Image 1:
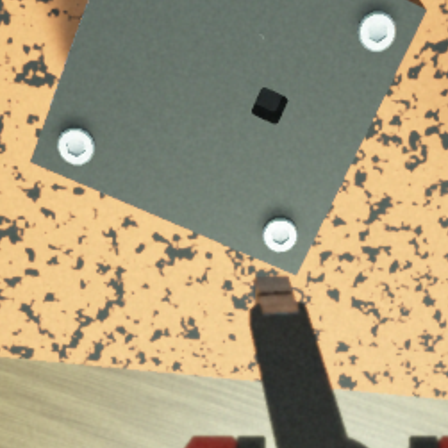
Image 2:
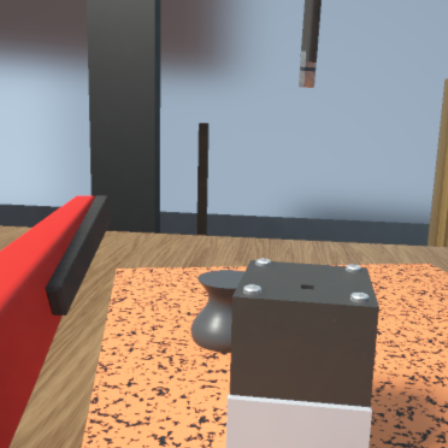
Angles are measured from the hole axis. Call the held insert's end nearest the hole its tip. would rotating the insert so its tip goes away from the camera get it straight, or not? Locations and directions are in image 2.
no
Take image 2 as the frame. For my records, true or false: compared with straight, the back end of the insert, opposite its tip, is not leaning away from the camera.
True
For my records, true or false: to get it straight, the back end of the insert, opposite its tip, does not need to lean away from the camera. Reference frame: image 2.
False
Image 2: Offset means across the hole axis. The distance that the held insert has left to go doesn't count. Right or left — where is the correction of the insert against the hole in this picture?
Right
